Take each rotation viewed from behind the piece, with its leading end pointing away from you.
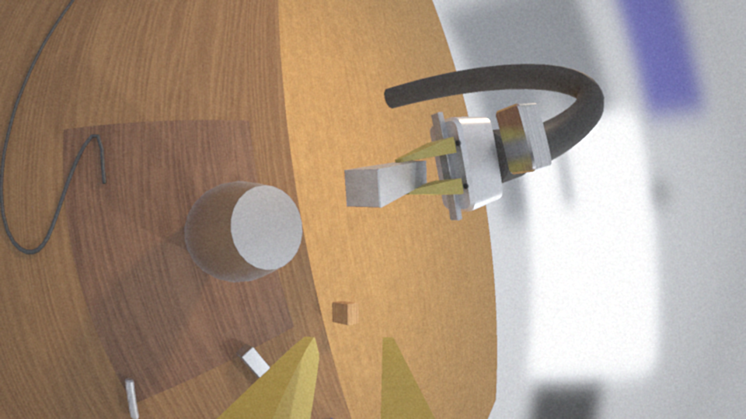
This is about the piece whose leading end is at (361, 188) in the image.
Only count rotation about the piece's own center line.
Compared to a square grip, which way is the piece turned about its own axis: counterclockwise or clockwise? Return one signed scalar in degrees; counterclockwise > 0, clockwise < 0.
9
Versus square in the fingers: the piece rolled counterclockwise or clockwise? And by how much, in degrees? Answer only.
Counterclockwise, 9°
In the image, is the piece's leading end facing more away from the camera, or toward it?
Toward
